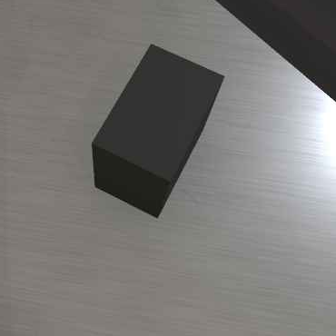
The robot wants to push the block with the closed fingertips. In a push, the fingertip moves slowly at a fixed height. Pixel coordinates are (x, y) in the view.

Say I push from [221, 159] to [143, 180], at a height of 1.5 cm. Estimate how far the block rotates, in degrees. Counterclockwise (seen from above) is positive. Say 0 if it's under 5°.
-22

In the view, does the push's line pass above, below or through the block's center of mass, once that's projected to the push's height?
Below it

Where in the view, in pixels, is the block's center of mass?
[154, 136]

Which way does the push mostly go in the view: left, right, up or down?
left
